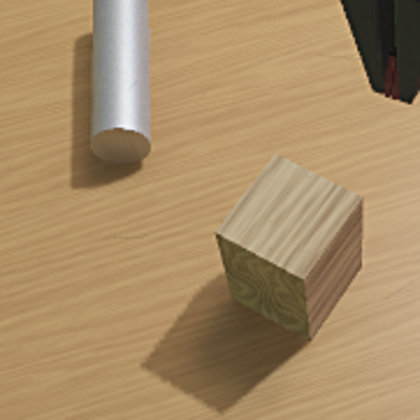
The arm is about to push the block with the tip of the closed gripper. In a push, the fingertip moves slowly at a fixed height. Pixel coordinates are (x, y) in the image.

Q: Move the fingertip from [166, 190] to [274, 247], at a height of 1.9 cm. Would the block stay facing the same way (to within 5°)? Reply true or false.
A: true
